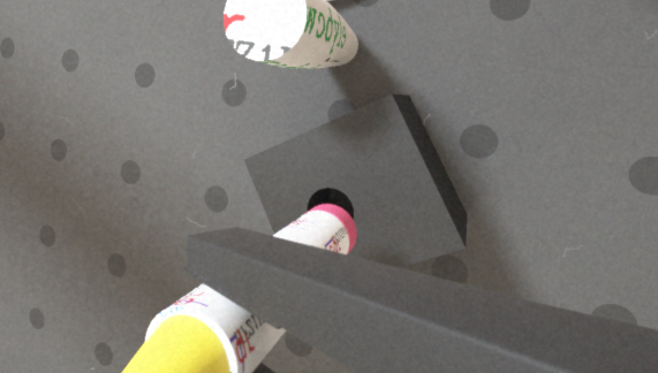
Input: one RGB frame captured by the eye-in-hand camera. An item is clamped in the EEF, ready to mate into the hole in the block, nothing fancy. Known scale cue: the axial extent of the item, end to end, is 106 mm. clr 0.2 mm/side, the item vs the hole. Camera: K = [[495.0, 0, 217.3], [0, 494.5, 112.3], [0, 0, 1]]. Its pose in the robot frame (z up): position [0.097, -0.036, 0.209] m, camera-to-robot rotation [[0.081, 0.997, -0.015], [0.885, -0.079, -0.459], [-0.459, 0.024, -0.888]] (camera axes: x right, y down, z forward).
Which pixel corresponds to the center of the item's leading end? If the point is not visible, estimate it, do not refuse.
(330, 230)

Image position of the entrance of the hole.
(330, 211)

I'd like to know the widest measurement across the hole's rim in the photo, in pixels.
49

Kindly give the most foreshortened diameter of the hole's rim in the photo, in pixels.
44

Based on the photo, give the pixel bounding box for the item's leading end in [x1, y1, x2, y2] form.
[307, 206, 353, 253]

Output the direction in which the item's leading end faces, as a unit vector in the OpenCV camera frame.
[0.46, -0.02, 0.89]

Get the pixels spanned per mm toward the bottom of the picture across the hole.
3.0

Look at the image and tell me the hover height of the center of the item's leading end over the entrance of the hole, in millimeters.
22.9

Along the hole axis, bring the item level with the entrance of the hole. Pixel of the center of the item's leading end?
(348, 213)

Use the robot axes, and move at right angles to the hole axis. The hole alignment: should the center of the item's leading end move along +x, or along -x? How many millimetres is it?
0.6 mm -x

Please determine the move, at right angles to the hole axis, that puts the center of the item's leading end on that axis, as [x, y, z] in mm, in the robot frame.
[-0.6, -6.0, 0.0]

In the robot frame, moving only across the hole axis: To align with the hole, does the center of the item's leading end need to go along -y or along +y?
-y

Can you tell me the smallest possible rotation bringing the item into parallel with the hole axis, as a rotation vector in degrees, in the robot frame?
[0, 0, 0]

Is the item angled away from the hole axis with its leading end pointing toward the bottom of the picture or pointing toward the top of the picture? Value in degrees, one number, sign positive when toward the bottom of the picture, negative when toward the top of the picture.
0.0

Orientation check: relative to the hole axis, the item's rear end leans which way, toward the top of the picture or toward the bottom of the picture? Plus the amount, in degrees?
0.0°

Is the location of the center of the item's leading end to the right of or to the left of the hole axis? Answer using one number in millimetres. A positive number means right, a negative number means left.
6.0

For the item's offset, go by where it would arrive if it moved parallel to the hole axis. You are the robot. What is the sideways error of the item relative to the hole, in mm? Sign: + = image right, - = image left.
+6.0 mm

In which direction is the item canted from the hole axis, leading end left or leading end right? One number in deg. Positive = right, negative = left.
-0.1
